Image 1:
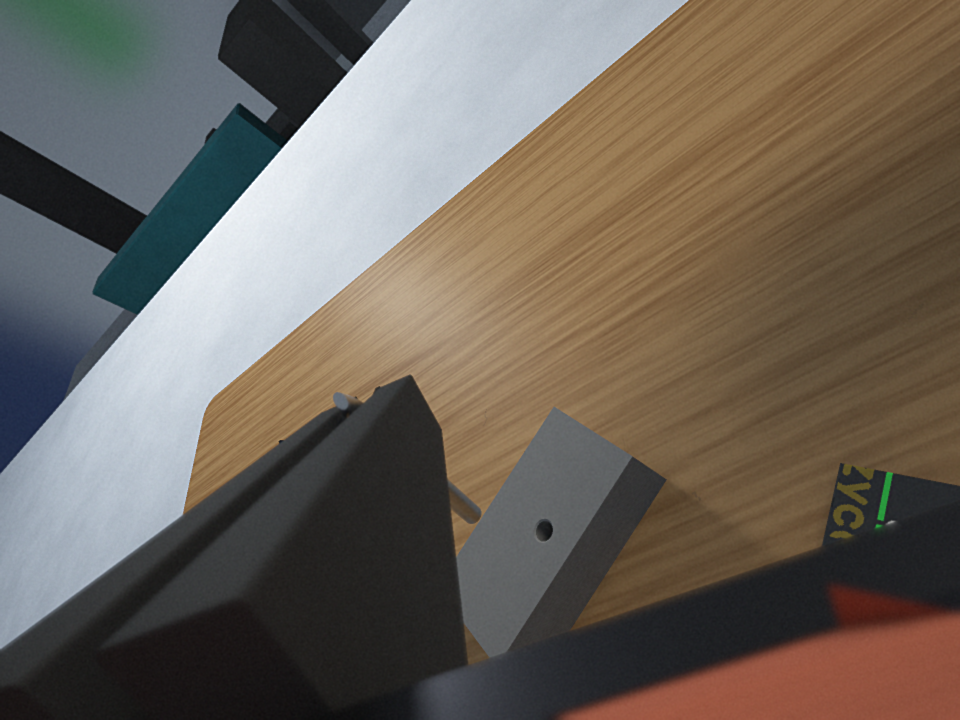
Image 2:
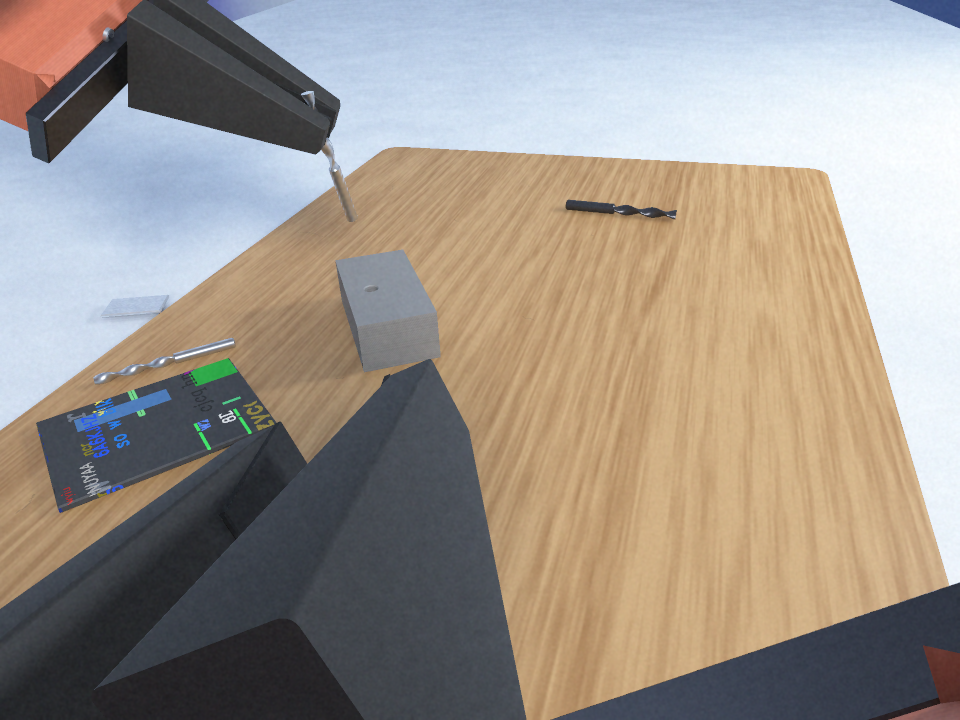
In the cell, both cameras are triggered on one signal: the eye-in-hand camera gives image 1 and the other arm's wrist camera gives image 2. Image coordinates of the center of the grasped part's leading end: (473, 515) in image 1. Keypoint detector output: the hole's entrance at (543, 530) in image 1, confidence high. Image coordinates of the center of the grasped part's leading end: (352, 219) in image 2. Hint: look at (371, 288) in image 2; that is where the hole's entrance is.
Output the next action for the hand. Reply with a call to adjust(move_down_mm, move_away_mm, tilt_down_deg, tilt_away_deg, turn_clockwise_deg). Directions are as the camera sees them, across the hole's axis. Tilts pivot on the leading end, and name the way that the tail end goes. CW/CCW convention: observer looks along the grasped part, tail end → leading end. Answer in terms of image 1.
adjust(-2.8, 2.7, 10, 15, 0)
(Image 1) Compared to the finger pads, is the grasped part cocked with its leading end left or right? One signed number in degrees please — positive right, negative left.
0
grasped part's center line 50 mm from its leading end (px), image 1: (367, 424)
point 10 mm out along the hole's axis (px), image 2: (368, 268)
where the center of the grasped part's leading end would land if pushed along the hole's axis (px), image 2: (362, 287)
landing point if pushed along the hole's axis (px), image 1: (547, 543)
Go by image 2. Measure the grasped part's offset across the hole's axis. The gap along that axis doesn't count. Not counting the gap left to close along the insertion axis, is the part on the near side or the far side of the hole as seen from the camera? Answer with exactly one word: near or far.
far
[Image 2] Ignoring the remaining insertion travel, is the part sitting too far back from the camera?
Yes.
